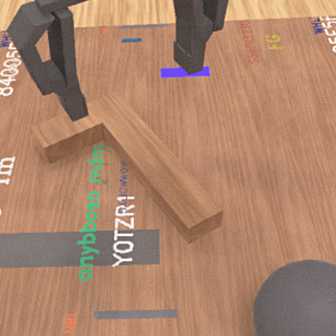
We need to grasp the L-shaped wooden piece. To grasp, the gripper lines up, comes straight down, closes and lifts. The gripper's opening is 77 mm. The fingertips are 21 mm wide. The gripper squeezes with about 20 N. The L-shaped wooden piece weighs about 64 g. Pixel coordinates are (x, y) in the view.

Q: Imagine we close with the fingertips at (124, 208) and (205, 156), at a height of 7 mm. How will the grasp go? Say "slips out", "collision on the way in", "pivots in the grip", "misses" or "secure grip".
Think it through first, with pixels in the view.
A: Way in: clear.
The fingers overlap it by 12 mm from their tips.
Width at the pads: 29 mm
Once gripped, the pads press on it head-on.
Weight: about 64 g
Center of mass: (127, 152), 41 mm horizontally from the middle of where it's gripped
The pads can hold that.
Answer: secure grip
